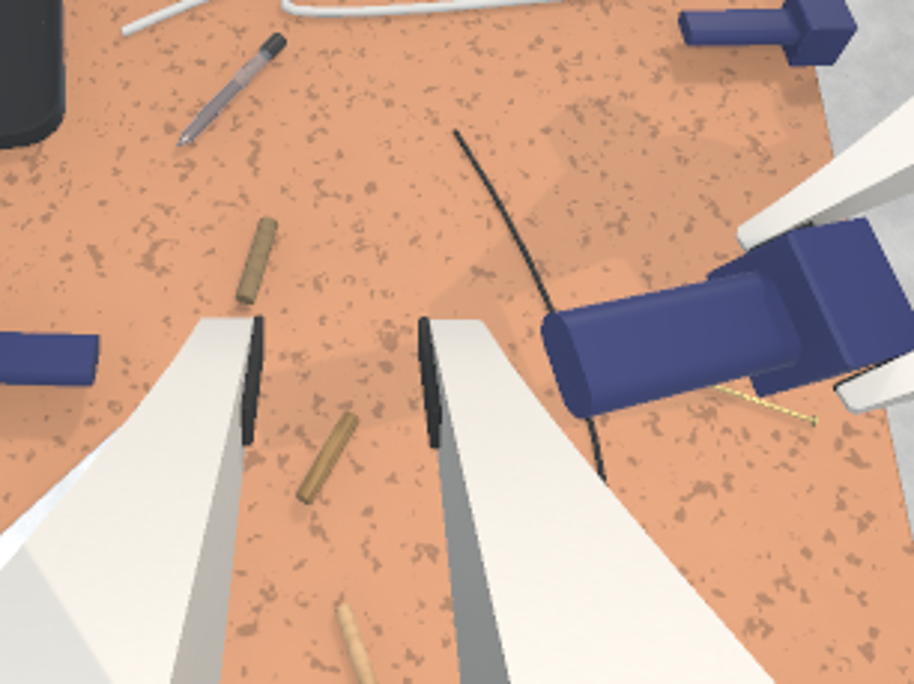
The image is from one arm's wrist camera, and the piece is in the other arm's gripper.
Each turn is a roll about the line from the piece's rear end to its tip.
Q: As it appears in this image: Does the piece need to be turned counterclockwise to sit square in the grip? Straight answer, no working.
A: yes
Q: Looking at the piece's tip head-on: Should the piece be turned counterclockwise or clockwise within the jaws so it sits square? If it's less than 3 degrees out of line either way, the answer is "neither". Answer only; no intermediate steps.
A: counterclockwise
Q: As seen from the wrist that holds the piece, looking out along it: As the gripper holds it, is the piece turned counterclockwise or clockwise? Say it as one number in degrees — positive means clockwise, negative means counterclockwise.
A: -13
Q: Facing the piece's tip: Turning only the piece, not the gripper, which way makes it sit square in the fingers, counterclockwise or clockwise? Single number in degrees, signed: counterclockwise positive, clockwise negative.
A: 13
